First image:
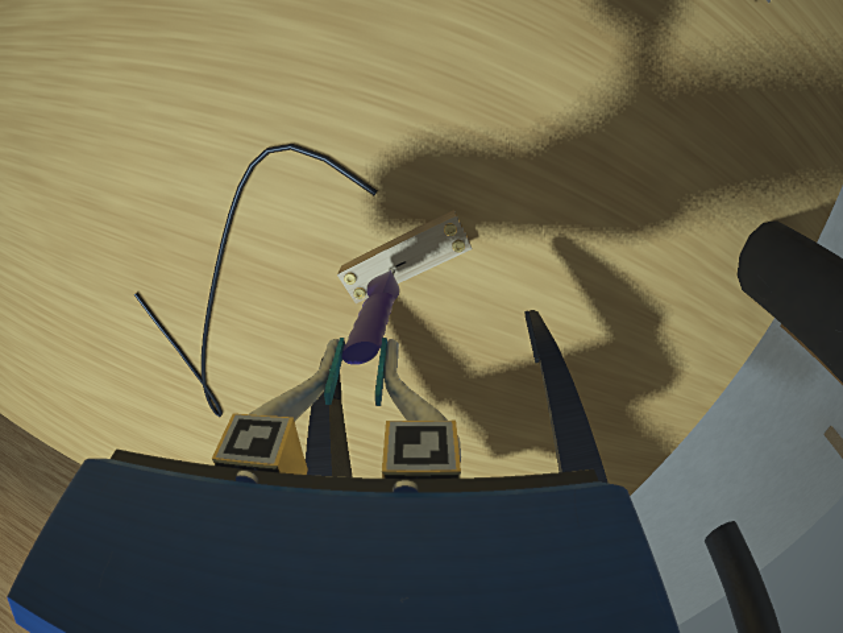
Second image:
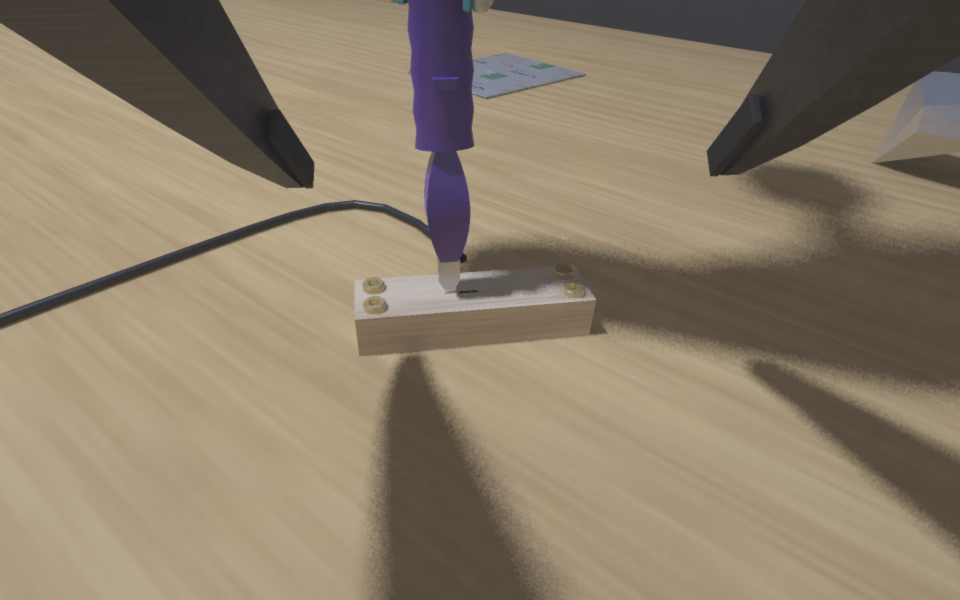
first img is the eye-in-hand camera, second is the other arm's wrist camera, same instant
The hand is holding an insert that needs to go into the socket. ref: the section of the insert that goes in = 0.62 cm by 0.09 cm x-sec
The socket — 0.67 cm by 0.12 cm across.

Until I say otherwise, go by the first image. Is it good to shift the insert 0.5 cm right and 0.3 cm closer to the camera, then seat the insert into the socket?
Not yet. Tilt the insert's tail end 3° right and 2° farther from the camera, pivoting on its leading end. Then make that move, and push it straight in.
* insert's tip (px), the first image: x=390, y=269
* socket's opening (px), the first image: x=400, y=264
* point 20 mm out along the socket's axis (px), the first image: x=398, y=280
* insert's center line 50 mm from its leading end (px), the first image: x=375, y=311
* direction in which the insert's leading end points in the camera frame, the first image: [0.07, -0.44, 0.89]
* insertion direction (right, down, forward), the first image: [0.02, -0.48, 0.88]
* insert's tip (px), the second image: x=449, y=289
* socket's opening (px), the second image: x=468, y=291
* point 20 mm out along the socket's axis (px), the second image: x=470, y=231
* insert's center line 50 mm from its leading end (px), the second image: x=443, y=114
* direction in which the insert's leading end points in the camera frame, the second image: [0.00, 0.84, 0.54]
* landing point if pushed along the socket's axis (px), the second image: x=449, y=292
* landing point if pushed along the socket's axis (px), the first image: x=391, y=268
